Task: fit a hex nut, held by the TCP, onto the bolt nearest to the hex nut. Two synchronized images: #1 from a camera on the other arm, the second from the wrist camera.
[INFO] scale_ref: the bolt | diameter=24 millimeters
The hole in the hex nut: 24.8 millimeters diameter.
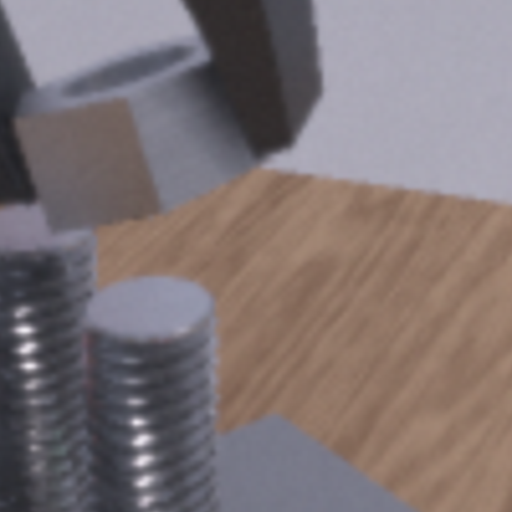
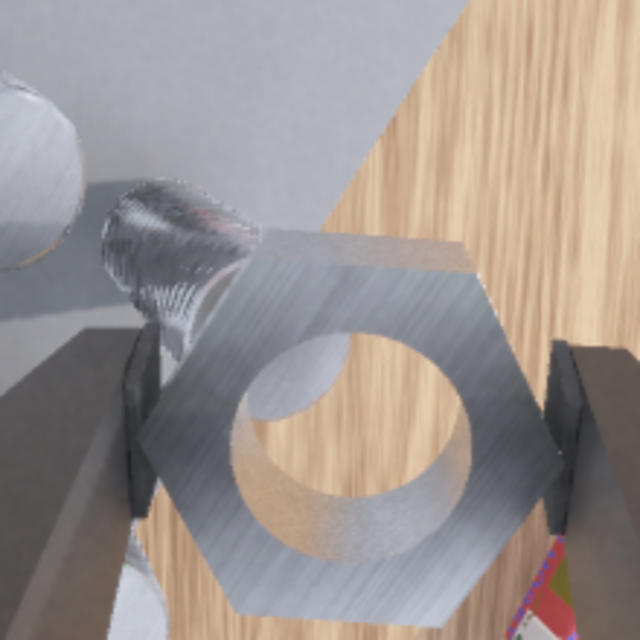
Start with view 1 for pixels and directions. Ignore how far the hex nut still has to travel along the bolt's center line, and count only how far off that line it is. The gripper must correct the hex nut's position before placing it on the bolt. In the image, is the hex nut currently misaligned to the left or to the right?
To the right
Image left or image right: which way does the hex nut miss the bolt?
Image right
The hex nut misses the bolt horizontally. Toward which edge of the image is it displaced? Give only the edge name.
right
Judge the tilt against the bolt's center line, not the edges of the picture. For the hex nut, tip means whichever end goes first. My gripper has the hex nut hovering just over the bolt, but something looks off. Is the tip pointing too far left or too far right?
Too far right.
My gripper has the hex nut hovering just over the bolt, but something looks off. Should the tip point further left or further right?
Further left.
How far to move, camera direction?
2.6 mm away from the camera.
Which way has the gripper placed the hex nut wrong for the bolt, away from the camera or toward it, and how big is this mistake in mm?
Toward the camera, 2.6 mm.
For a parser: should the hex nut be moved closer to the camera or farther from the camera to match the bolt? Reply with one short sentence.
It should be moved farther from the camera.
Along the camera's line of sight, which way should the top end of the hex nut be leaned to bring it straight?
Toward the camera
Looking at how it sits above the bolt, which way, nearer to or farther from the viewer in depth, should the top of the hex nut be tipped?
Toward the viewer
